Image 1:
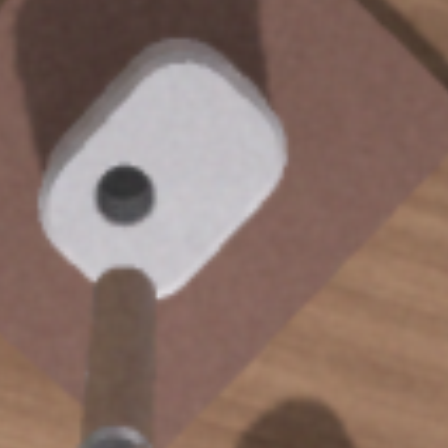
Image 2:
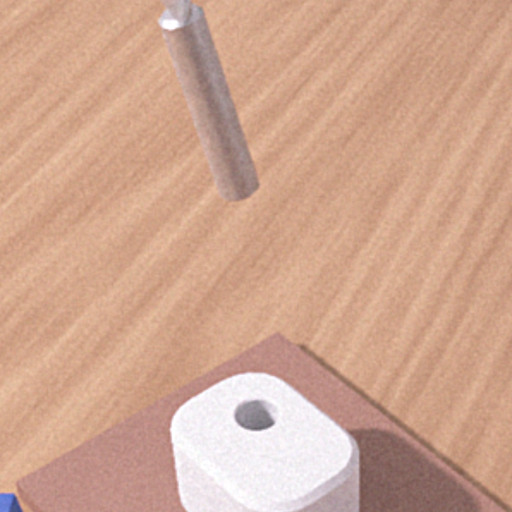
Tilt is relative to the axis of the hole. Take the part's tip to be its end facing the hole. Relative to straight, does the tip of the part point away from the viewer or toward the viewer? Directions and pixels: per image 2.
toward

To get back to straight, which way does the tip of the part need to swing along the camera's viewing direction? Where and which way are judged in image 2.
Away from the camera

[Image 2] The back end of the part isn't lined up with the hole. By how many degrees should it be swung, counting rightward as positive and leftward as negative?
+12°
